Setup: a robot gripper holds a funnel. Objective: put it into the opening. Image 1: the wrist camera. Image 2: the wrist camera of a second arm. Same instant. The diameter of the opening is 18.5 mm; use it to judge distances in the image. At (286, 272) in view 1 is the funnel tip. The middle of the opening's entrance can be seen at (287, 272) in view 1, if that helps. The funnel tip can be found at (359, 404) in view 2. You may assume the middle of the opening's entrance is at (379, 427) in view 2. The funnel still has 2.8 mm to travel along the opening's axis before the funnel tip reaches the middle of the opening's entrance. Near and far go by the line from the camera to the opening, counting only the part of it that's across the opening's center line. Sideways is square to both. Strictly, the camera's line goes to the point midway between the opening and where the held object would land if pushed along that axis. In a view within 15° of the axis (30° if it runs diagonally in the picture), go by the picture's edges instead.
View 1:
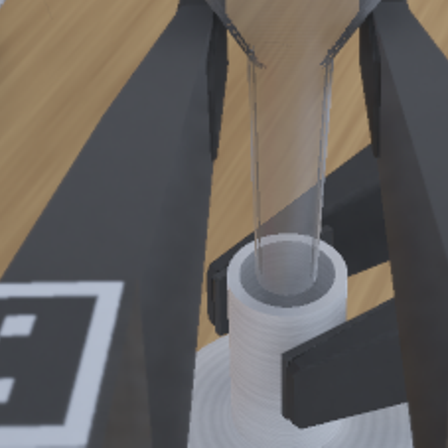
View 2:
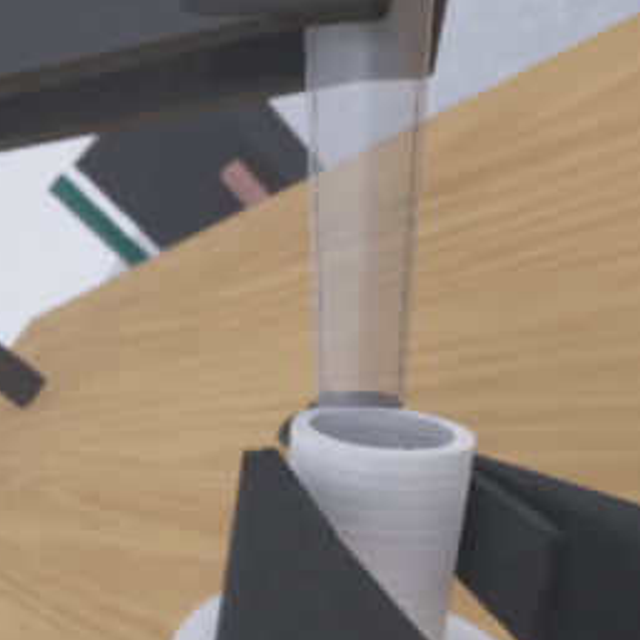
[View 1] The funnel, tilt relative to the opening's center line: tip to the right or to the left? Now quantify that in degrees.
Left, 1°

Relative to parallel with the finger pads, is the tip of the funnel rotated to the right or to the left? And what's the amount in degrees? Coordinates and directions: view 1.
Left, 2°
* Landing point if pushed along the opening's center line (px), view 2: (357, 423)

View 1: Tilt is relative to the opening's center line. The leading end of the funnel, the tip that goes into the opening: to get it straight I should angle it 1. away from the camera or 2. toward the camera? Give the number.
2
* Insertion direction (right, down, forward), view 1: [-0.01, 0.91, 0.42]
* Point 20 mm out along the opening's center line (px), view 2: (396, 278)
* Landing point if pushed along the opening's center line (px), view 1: (286, 283)

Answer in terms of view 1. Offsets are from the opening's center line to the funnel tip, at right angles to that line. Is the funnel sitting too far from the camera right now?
No

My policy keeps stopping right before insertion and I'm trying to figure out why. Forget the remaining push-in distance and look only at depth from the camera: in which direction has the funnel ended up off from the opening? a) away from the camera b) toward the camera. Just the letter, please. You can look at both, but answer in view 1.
b
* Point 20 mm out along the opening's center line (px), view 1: (287, 187)
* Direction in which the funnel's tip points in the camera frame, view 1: [-0.03, 0.87, 0.49]
